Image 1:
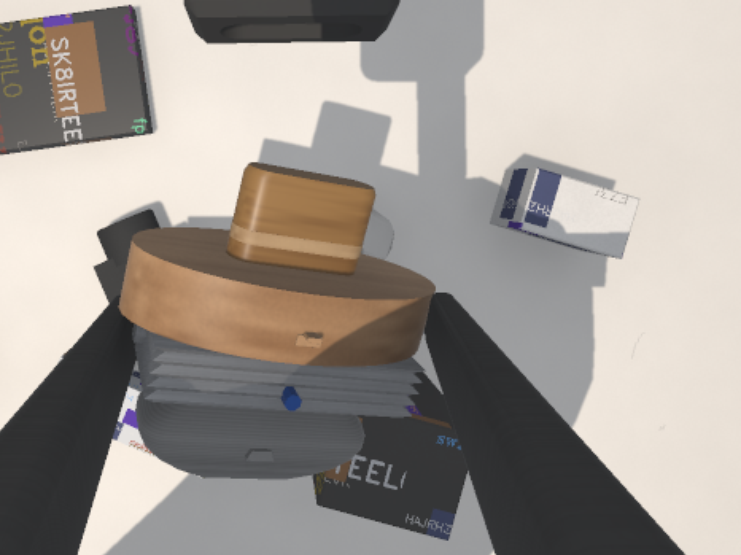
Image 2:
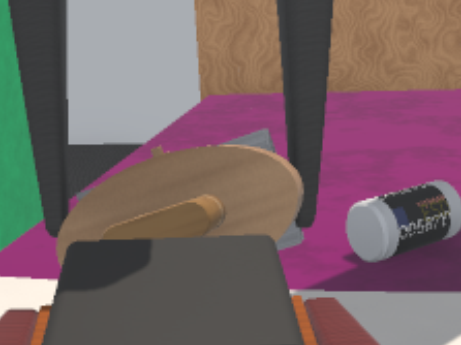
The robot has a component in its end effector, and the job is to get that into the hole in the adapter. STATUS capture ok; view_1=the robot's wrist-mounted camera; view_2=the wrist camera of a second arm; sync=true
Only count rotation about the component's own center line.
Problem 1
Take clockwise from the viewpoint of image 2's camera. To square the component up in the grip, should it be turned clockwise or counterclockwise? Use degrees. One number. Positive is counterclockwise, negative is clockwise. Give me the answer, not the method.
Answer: -17

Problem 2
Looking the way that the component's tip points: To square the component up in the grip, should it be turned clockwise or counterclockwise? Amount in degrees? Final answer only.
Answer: 17 degrees counterclockwise

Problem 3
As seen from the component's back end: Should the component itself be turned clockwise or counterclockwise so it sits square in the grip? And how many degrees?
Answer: 17 degrees counterclockwise

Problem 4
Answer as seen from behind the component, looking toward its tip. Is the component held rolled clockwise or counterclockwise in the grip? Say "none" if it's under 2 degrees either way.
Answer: clockwise
